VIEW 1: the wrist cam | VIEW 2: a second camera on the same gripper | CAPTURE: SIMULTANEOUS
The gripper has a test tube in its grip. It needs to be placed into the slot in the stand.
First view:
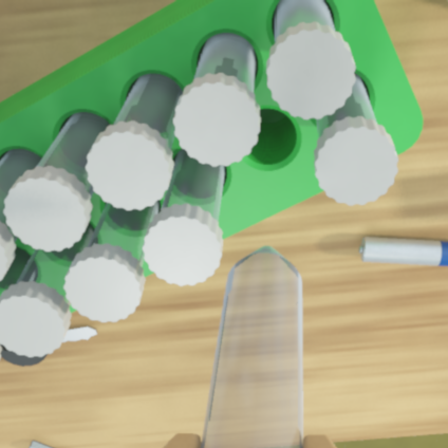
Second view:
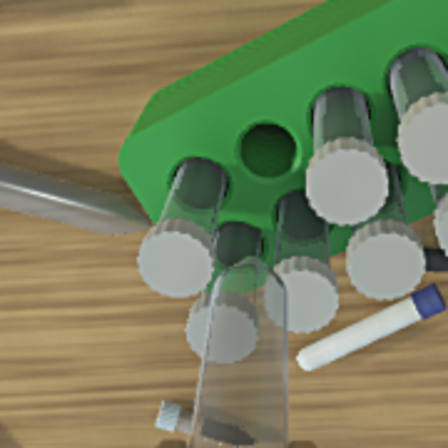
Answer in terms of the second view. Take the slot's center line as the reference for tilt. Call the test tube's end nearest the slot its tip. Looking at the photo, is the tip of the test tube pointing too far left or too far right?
It's pointing too far left.
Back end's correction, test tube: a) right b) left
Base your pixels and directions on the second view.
b
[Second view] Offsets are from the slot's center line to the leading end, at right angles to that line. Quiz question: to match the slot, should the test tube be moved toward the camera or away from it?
Away from it
